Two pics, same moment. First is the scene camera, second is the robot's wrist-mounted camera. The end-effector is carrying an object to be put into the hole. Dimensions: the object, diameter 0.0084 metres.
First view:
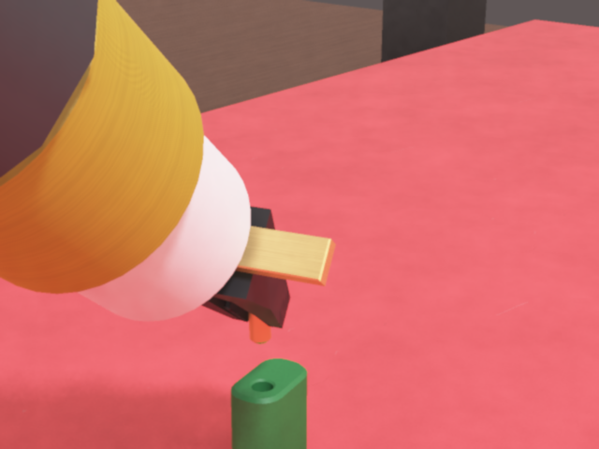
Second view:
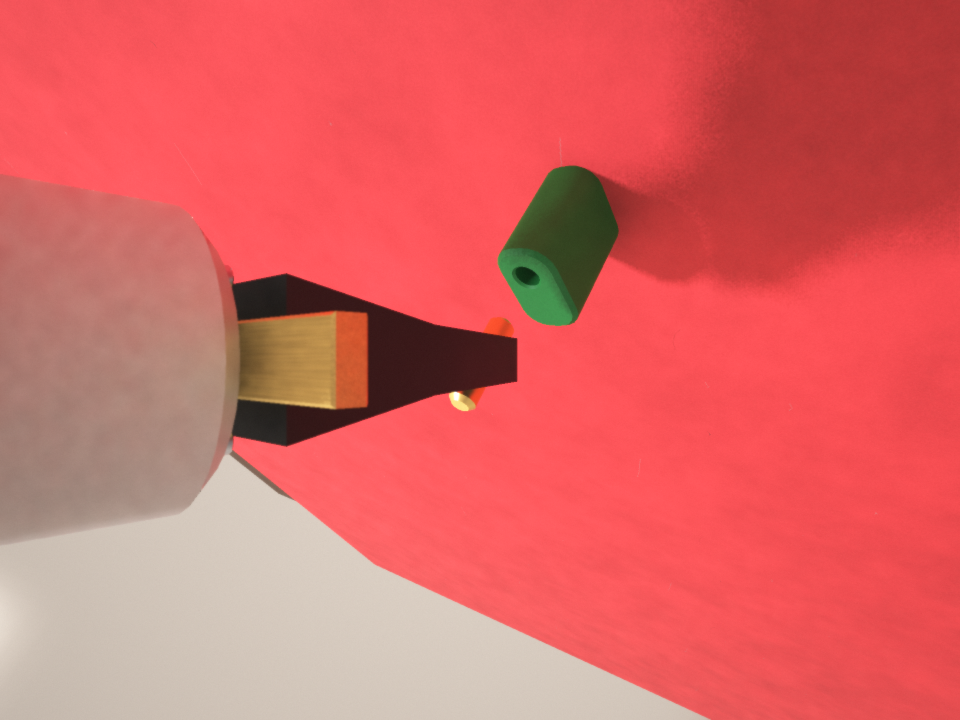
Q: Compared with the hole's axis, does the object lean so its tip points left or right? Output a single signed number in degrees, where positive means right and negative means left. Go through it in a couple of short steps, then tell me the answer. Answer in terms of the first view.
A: Tip at [260, 340]
10 mm back along its center line: [259, 317]
If it were straight, that would be at [260, 317]
The difference has a component of 0.8 px left
At about 2.61 px/mm, that's 0.8 / 2.61 = 0.3 mm
Its back end leans asin(0.3 / 10) = 2° that way, so its tip points right
Answer: 2
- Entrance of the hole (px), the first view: [262, 385]
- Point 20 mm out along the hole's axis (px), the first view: [261, 339]
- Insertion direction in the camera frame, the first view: [0.00, 0.93, 0.36]
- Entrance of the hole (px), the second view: [526, 278]
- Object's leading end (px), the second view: [503, 323]
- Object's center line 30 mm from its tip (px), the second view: [461, 401]
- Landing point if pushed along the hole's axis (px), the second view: [528, 278]
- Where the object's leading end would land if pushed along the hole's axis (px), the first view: [261, 384]
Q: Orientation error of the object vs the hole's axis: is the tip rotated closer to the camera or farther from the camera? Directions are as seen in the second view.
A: Farther
